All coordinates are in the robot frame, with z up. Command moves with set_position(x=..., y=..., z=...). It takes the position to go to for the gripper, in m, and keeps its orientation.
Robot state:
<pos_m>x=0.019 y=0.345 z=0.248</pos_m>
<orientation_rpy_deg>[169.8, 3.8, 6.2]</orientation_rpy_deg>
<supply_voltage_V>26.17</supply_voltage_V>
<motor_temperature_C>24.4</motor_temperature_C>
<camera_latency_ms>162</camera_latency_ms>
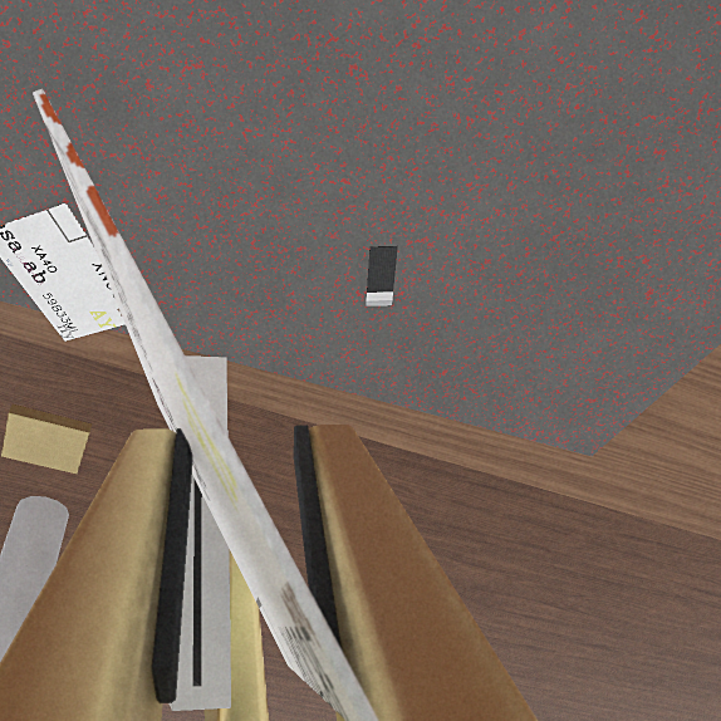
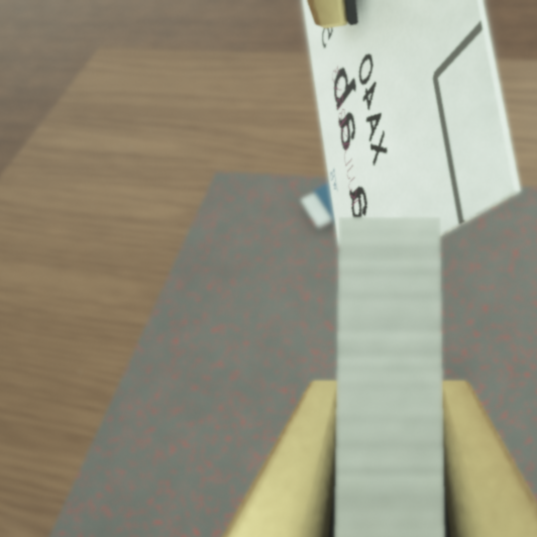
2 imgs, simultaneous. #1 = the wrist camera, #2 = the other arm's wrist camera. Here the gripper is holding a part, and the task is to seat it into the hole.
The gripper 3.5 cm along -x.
set_position(x=-0.016, y=0.345, z=0.248)
